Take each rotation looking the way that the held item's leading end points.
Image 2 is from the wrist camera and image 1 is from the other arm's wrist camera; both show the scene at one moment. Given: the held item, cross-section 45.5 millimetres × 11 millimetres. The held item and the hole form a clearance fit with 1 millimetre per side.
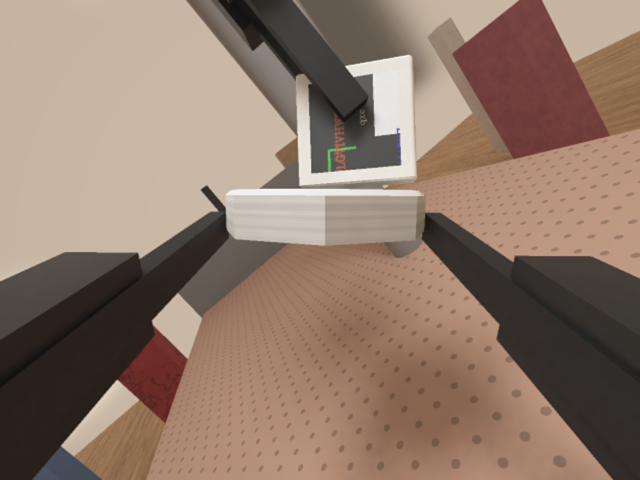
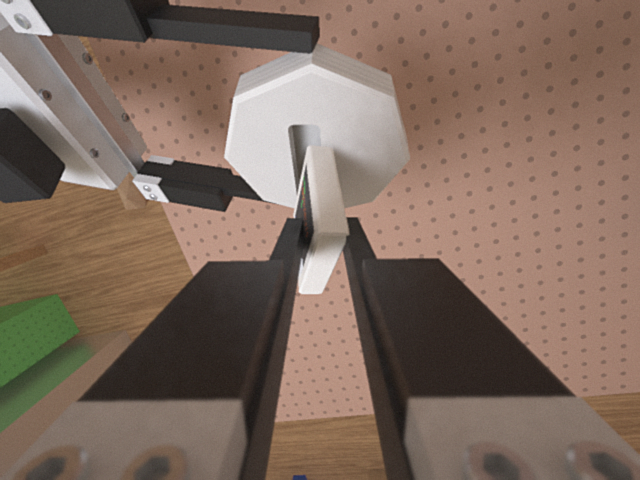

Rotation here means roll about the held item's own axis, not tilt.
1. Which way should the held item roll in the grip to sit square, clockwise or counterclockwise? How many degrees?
Counterclockwise, 12°
